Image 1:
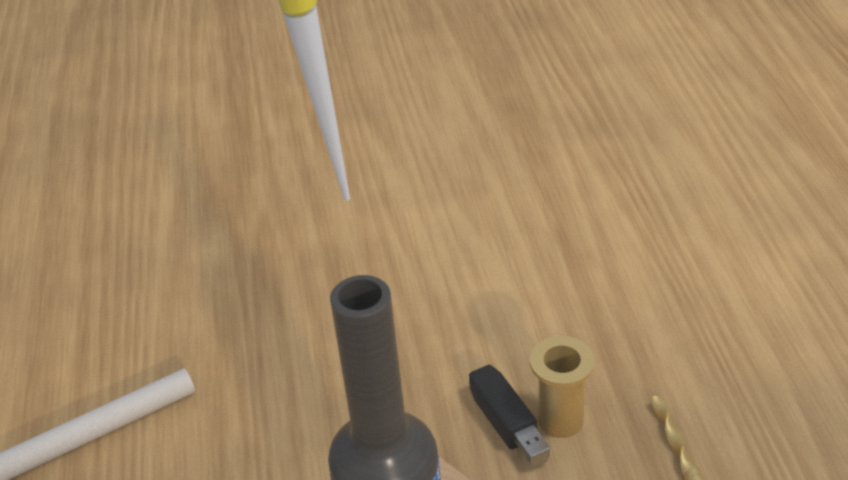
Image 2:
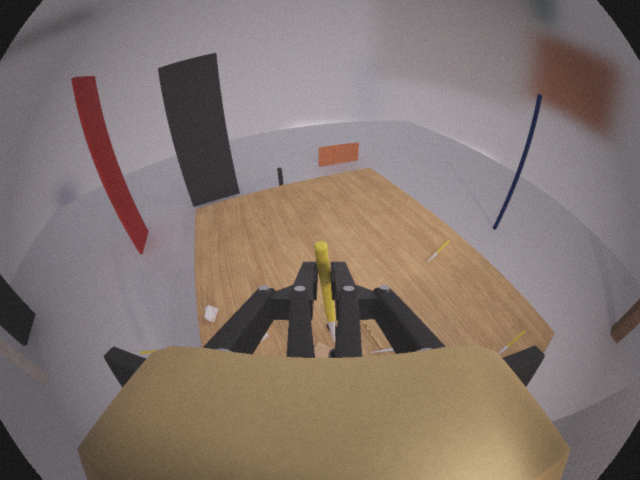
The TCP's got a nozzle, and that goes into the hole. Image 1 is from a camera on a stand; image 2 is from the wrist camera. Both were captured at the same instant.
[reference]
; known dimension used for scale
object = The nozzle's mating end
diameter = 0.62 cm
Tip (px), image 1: [347, 198]
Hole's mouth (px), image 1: [360, 294]
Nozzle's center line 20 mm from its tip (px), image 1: [327, 120]
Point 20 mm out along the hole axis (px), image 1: [350, 225]
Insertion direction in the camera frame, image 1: [0.07, 0.75, 0.66]
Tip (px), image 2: [334, 341]
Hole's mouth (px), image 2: [335, 354]
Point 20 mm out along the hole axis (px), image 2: [336, 347]
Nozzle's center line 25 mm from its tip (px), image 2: [332, 330]
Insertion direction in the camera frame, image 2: [0.02, 0.75, 0.66]
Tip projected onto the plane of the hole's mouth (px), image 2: [333, 350]
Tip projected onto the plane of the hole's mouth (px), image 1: [358, 280]

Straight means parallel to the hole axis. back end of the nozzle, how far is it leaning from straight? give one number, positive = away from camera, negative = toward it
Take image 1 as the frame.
+2°

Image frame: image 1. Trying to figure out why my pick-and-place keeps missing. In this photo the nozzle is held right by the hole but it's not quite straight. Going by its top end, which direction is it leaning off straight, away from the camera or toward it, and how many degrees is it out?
Away from the camera, 2°

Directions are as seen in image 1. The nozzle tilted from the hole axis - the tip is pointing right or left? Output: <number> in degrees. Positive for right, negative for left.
5

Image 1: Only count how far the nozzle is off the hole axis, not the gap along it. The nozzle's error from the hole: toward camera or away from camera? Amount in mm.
Away from camera, 4.6 mm.

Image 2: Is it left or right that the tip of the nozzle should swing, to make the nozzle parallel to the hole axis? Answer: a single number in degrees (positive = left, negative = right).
5

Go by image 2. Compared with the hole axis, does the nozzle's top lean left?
Yes
